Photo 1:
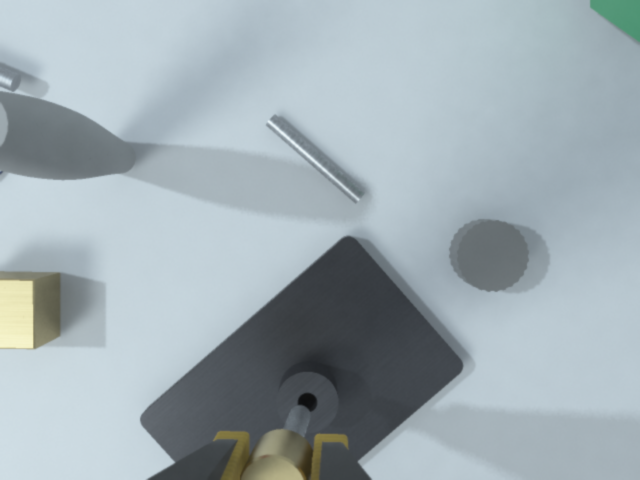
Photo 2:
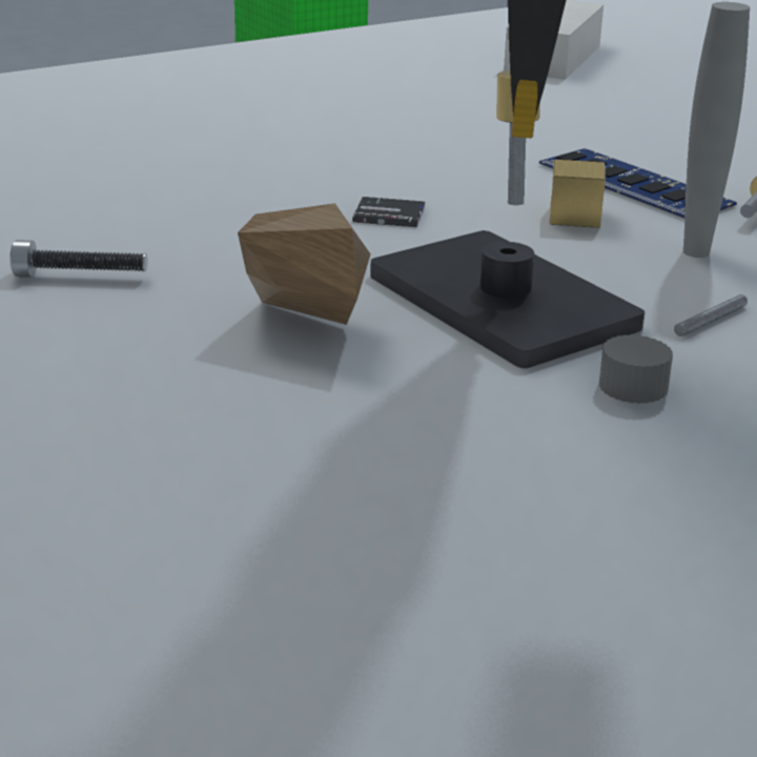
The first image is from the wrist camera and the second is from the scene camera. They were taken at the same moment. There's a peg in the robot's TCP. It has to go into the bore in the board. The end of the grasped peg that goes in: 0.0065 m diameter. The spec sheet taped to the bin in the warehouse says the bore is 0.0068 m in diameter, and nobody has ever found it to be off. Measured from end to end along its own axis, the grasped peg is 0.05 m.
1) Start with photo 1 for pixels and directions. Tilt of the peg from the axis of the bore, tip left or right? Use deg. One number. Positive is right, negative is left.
6
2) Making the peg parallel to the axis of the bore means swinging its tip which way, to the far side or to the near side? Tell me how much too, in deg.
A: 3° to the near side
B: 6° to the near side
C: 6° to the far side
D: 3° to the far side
D
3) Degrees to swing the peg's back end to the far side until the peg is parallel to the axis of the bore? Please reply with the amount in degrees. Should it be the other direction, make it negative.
-3
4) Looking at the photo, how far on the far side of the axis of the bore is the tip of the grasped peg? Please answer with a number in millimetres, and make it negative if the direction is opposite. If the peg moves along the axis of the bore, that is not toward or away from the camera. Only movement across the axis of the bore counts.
-1.5
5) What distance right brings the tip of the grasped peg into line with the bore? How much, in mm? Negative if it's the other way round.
2.1
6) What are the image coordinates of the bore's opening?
[307, 402]
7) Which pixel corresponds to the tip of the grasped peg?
[299, 415]
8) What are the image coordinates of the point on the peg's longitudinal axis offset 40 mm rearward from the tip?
[279, 471]
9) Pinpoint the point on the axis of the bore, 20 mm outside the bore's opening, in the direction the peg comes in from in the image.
[306, 421]
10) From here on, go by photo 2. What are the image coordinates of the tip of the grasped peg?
[515, 203]
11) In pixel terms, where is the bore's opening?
[508, 251]
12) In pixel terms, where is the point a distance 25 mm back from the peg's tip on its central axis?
[517, 139]
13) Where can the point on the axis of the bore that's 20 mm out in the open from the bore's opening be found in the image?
[511, 203]
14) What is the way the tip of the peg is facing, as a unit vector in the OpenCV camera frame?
[0.01, 0.93, 0.38]
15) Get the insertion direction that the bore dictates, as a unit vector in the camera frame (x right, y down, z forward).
[-0.02, 0.88, 0.47]
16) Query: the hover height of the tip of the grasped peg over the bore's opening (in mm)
19.5 mm
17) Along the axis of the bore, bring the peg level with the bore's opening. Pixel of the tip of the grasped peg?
[512, 249]
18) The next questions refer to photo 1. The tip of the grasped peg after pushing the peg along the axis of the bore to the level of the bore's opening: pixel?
[301, 397]
